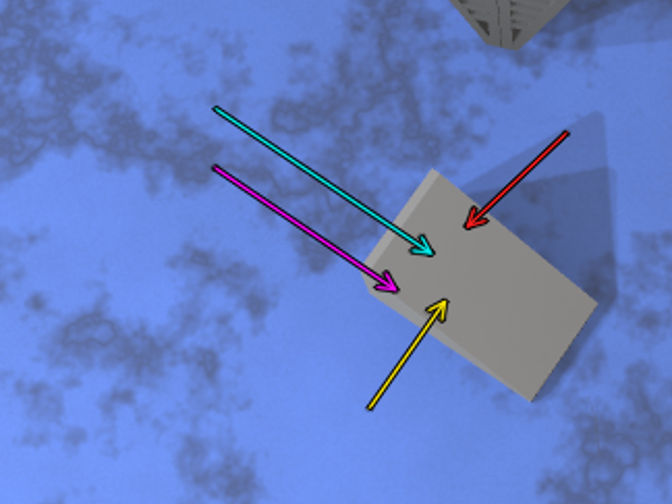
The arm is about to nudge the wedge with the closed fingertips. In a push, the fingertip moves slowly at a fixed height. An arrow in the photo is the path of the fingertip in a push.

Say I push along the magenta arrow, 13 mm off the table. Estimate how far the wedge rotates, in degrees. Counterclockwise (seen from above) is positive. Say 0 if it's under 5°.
23
